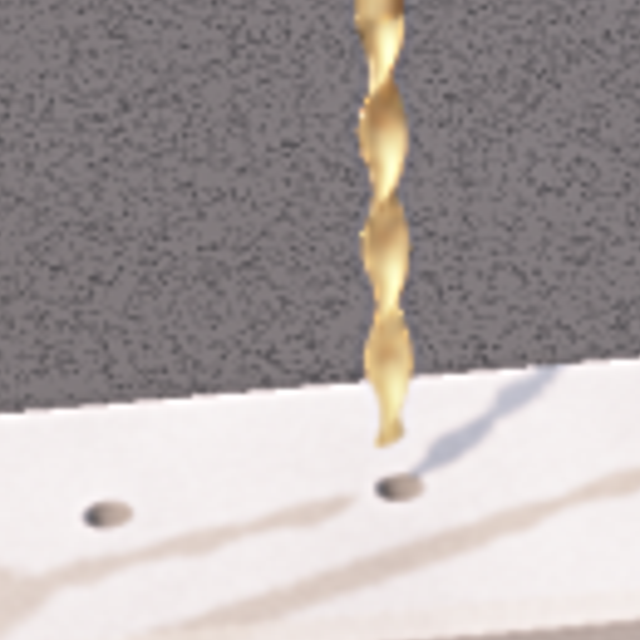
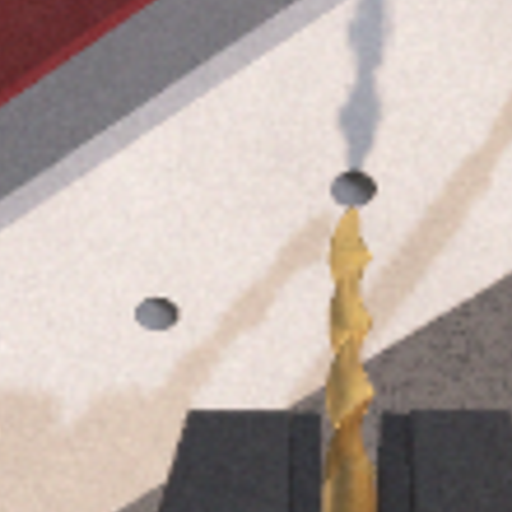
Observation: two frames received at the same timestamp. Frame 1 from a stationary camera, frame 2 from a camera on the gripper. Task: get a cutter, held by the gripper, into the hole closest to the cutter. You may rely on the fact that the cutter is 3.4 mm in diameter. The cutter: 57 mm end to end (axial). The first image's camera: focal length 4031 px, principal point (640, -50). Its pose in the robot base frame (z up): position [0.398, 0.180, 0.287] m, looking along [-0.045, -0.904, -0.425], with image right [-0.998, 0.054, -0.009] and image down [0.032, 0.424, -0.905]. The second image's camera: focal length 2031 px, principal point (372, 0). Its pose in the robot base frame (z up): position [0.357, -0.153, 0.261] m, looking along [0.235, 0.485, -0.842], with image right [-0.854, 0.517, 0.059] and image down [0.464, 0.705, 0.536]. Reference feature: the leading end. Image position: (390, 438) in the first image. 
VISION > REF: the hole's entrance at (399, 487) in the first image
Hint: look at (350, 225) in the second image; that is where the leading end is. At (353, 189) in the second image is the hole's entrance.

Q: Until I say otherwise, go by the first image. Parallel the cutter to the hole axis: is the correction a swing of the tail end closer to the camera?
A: yes
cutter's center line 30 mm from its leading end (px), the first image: (380, 37)
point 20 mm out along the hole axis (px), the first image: (389, 241)
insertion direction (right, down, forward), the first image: [0.01, 0.91, 0.43]
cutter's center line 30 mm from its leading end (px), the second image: (349, 471)
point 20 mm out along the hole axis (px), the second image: (367, 358)
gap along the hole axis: 4 mm
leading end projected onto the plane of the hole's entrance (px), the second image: (348, 193)
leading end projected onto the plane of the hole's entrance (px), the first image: (392, 488)
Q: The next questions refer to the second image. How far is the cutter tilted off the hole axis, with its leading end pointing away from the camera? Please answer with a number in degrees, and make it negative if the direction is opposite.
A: 6
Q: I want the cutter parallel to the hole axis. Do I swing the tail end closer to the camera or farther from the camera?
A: farther
